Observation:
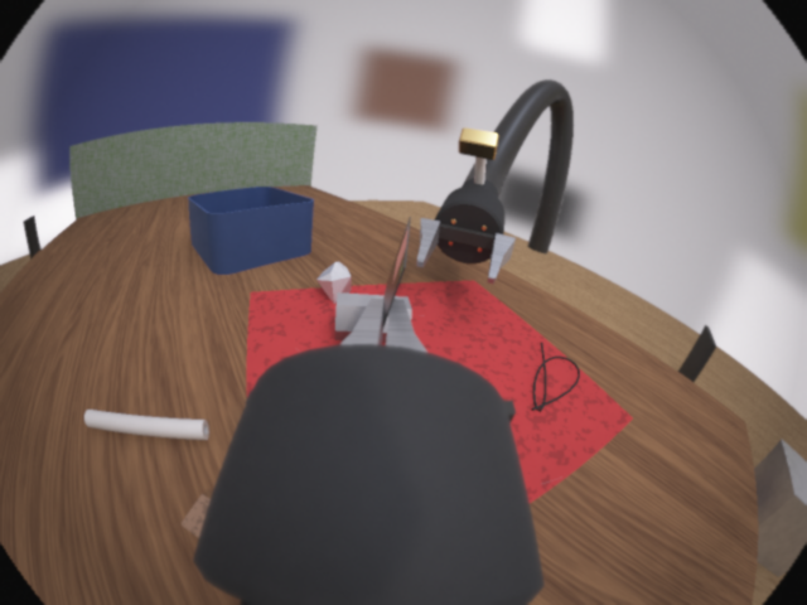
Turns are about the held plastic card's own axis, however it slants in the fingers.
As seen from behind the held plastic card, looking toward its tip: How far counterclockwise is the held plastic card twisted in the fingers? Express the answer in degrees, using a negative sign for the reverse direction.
-17

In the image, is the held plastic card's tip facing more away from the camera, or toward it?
away
